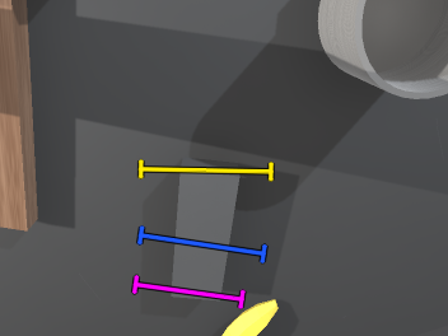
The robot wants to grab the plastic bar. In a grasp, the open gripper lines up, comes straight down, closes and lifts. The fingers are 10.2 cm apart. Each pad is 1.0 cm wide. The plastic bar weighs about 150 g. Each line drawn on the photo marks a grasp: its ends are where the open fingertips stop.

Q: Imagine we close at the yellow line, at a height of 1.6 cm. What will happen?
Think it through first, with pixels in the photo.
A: Open fingertips: (140, 169) and (271, 171)
Way in: clear.
The fingers overlap it by 1.3 cm from their tips.
Width at the pads: 4.4 cm
Once gripped, the pads press on it head-on.
Weight: about 150 g
Center of mass: (202, 233), 5.9 cm horizontally from the middle of where it's gripped
The pads can hold that.
Answer: It's held firmly, and lifts cleanly.
